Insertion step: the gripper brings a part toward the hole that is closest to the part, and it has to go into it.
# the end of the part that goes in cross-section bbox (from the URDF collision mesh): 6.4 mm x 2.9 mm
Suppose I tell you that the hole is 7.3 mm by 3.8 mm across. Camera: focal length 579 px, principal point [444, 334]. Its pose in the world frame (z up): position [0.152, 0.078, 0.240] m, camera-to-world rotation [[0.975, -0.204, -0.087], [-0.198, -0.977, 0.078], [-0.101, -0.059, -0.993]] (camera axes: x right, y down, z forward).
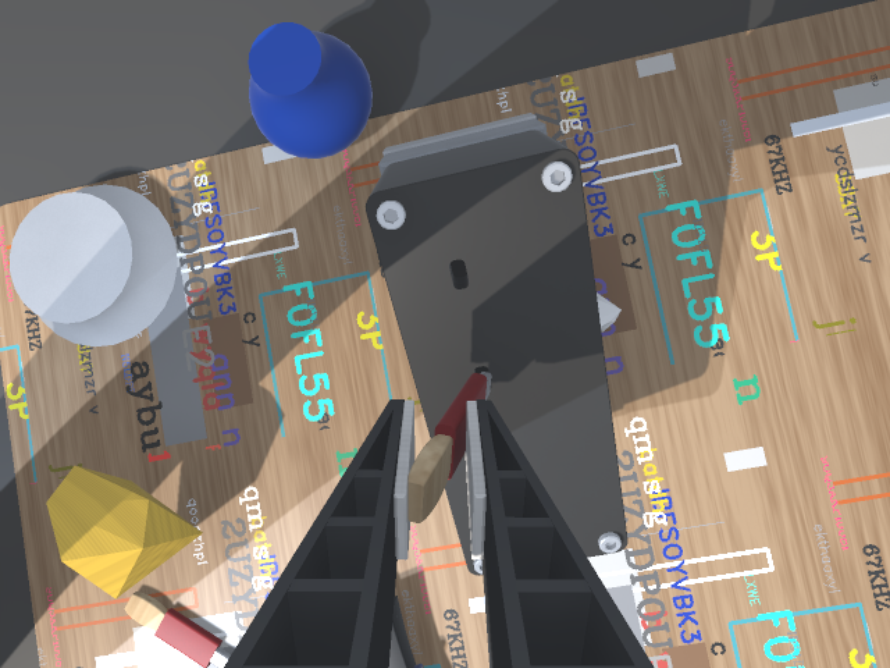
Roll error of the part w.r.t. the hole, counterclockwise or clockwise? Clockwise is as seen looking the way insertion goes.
Clockwise
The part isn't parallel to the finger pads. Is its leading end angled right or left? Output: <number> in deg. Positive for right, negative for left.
+18
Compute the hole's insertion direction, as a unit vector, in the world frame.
[0.00, 0.48, -0.88]
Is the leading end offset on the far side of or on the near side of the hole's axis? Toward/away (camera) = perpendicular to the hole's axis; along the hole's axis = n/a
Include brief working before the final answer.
Leading end at [485, 383], hole at [483, 379]
Gap along the axis ≈ 3.7 mm
Pushed straight in, it lands at [484, 376]
Its miss has a component of 2.7 px to the near side
Scale that way ≈ 3.46 px/mm
Offset = 2.7 / 3.46 = 0.8 mm
=> Near side
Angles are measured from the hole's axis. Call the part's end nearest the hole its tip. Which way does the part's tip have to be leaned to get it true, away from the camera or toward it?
Toward
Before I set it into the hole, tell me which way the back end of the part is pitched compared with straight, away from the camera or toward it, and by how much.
Toward the camera by 8°
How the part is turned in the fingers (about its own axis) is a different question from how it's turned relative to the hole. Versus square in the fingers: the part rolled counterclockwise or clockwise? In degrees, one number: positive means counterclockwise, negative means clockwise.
-3
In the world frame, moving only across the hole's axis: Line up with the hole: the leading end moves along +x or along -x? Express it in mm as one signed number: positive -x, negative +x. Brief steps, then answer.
Move right ≈ -0.4 mm, along [1.00, -0.07, -0.04]
Move to the far side ≈ 0.8 mm, along [-0.08, -0.88, -0.47]
x: -0.4 × 1.0 + 0.8 × -0.08 = -0.5 mm
=> +0.5
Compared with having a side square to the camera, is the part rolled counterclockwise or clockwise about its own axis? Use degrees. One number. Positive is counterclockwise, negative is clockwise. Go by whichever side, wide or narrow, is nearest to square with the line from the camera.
+23
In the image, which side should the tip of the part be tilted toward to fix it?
Left
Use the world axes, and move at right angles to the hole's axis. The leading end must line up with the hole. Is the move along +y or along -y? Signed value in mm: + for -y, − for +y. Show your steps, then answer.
Move right ≈ -0.4 mm, along [1.00, -0.07, -0.04]
Move to the far side ≈ 0.8 mm, along [-0.08, -0.88, -0.47]
y: -0.4 × -0.07 + 0.8 × -0.88 = -0.7 mm
=> +0.7
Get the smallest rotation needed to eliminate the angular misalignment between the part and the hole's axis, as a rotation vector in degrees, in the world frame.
[9, 14, 8]
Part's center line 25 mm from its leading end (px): [457, 429]
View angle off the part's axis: 27°
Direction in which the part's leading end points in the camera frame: [0.30, -0.31, 0.90]
